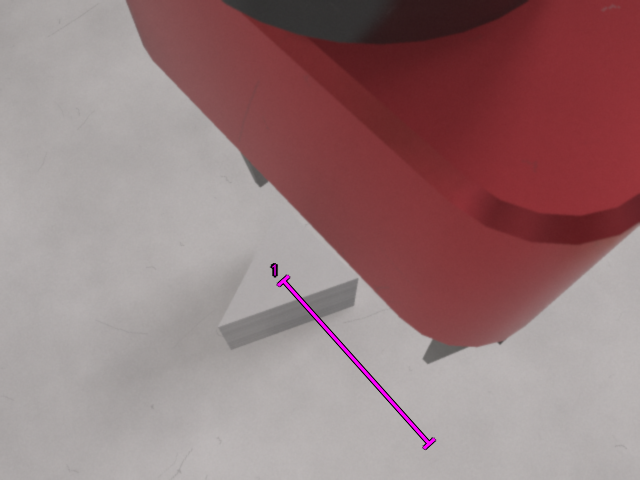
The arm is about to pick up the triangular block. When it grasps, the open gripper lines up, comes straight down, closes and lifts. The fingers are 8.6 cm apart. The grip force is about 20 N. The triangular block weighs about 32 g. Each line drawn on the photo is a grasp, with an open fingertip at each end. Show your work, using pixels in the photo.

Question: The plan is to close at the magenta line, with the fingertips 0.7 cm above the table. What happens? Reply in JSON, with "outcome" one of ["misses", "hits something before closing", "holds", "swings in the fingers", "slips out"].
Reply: Open fingertips: (283, 280) and (429, 443)
Way in: a finger hits the triangular block at (272, 256).
Answer: {"outcome": "hits something before closing"}
